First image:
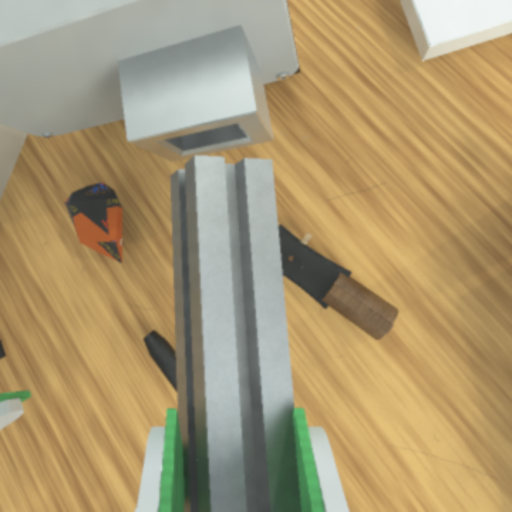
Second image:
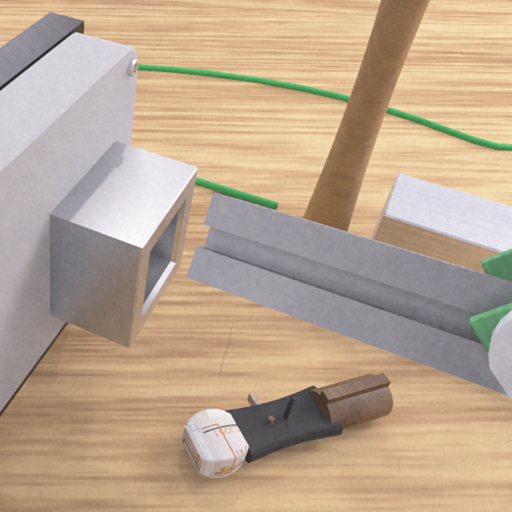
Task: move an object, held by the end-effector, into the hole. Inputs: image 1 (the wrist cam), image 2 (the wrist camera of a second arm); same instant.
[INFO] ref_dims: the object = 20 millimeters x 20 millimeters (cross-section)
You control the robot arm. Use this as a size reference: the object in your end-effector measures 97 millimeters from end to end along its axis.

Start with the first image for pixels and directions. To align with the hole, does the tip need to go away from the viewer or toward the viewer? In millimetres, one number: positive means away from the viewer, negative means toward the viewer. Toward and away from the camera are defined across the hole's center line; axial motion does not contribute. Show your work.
The first image: tip at [218, 168], hole at [206, 141]
The second image: tip at [212, 236], hole at [164, 258]
Let g be the gap along the axis, d the offset away from the first image's camera, and s the offset to the right in the first image
s ≈ 1.9 mm
In the first image it looks 7.3 mm out along the axis: 0.97 g + 0.24 d = 7.3
In the second image it looks -8.9 mm across the axis (down is positive): 0.85 d - 0.52 s = -8.9
Solving: g = 9.8 mm, d = -9.3 mm
=> 9.3
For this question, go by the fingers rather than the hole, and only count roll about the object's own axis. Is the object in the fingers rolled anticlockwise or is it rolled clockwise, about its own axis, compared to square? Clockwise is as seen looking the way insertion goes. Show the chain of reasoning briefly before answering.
Across its tip, its midline runs from [181, 166] to [253, 169]
Square in the fingers, that would run from [179, 170] to [257, 165]
So it's rolled about 23° clockwise
=> Clockwise
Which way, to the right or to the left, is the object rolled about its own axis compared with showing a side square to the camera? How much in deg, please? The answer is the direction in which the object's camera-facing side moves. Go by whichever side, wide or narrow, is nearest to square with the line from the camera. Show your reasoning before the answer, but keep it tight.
Across its tip, its midline runs from [181, 166] to [253, 169]
Square to the camera, that would run from [179, 170] to [257, 165]
So it's rolled about 23° to the right
=> Right, 23°
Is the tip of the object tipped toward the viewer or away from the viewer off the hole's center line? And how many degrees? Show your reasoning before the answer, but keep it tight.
Tip at [218, 168]
50 mm back along its center line: [230, 377]
If it were straight, that would be at [251, 373]
The difference has a component of 3.9 px toward the viewer
At about 1.16 px/mm, that's 3.9 / 1.16 = 3.4 mm
Its tail end leans asin(3.4 / 50) = 4° that way, so its tip points away from the viewer
=> Away, 4°
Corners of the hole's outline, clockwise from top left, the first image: [160, 141], [234, 125], [248, 141], [183, 154]
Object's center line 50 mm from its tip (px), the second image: [438, 311]
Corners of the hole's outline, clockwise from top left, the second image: [184, 203], [174, 262], [143, 312], [151, 252]
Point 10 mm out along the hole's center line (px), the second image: [202, 272]
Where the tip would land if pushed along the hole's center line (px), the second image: [174, 222]
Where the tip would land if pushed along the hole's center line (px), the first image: [212, 131]
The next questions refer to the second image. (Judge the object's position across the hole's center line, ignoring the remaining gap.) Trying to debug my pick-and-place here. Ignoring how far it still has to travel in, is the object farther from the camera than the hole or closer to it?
Closer
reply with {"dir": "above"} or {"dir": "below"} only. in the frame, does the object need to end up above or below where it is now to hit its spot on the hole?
{"dir": "below"}
